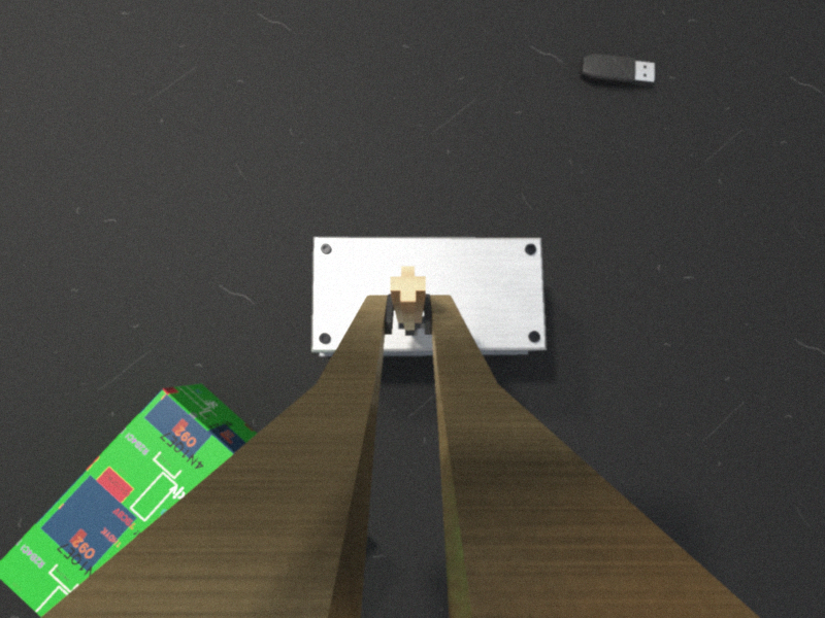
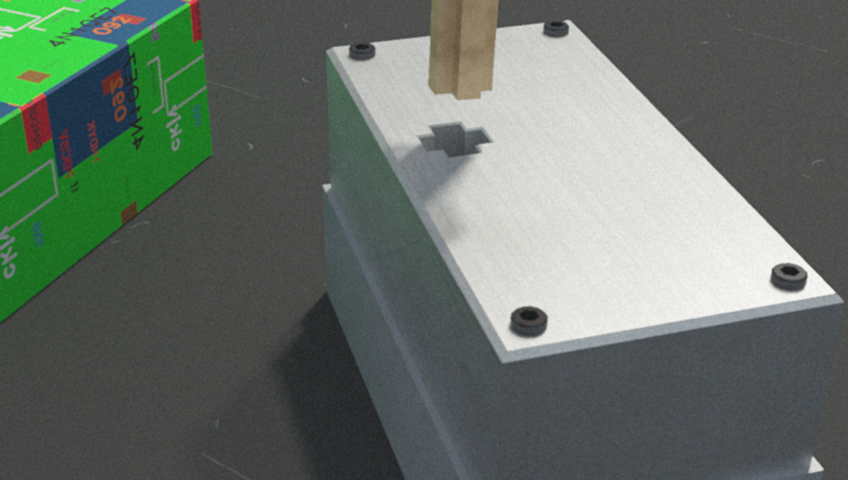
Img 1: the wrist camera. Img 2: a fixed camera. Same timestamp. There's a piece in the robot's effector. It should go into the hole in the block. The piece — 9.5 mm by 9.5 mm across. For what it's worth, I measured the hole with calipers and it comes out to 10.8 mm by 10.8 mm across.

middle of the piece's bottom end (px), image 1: (409, 318)
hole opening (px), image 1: (411, 322)
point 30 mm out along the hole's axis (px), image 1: (415, 315)
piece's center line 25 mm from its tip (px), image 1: (409, 307)
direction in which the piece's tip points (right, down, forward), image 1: [0.00, 0.17, 0.99]
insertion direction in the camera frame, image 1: [-0.05, 0.12, 0.99]
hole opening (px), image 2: (454, 138)
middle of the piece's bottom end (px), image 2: (460, 88)
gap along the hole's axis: 8.3 mm
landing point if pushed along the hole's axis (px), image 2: (458, 134)
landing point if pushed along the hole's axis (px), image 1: (408, 320)

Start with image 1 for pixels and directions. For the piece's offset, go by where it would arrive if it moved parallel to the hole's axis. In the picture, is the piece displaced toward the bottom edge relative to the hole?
No

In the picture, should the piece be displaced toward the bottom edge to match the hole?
Yes

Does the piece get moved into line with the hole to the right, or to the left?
right

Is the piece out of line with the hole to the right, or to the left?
left

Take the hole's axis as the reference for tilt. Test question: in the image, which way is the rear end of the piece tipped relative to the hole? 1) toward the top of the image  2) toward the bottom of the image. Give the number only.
1
